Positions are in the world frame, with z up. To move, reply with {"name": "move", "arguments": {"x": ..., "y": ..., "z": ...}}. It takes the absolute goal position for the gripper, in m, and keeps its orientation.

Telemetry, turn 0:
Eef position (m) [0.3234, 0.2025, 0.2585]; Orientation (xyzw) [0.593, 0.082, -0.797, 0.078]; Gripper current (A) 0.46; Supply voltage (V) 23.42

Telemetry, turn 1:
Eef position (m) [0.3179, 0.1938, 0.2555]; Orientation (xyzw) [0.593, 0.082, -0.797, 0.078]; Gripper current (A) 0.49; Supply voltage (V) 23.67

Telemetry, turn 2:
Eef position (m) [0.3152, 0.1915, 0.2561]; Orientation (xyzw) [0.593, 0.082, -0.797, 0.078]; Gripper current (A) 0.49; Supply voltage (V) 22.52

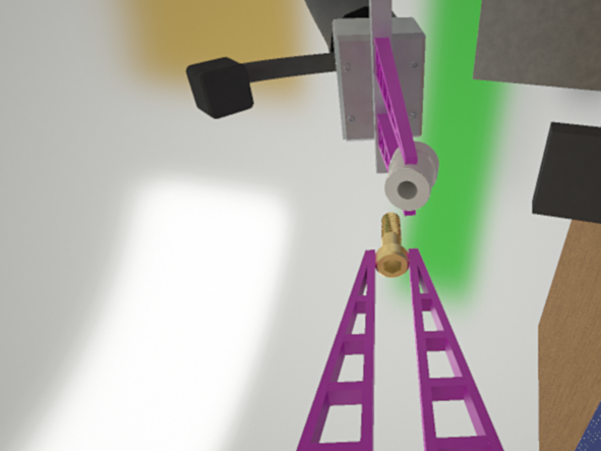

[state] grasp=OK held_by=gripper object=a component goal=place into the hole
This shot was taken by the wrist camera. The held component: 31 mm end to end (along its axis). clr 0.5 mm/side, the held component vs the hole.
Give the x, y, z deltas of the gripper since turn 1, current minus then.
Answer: [-0.0027, -0.0023, 0.0006]
